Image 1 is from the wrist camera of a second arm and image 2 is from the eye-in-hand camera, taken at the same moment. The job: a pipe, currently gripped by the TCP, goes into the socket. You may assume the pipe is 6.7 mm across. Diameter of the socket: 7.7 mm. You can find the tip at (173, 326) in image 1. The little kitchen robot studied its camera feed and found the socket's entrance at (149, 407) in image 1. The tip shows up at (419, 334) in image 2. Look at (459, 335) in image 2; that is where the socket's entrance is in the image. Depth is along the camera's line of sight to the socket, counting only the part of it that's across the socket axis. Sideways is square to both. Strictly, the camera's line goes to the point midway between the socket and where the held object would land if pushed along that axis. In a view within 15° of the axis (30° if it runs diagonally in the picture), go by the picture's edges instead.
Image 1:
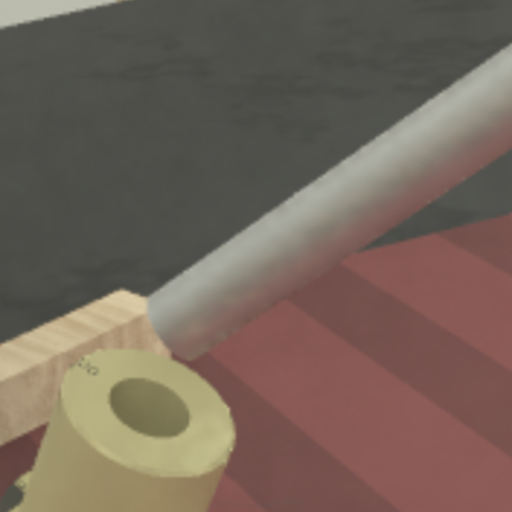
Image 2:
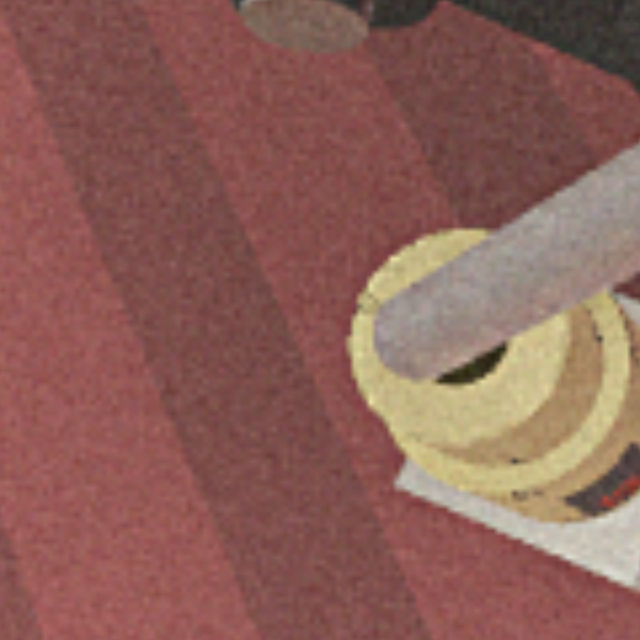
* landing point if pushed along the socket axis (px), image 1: (140, 415)
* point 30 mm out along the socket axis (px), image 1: (247, 146)
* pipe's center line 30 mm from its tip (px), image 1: (444, 142)
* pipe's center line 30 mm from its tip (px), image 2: (574, 246)
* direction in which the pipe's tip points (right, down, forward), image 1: [-0.65, 0.58, 0.49]

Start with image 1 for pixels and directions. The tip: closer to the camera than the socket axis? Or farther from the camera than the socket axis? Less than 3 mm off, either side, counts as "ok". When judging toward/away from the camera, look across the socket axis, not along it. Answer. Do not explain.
ok
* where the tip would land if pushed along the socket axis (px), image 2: (450, 355)

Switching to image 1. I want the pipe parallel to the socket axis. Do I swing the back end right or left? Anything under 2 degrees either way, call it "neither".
left

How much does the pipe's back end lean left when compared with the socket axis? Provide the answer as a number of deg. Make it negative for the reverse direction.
-29.8
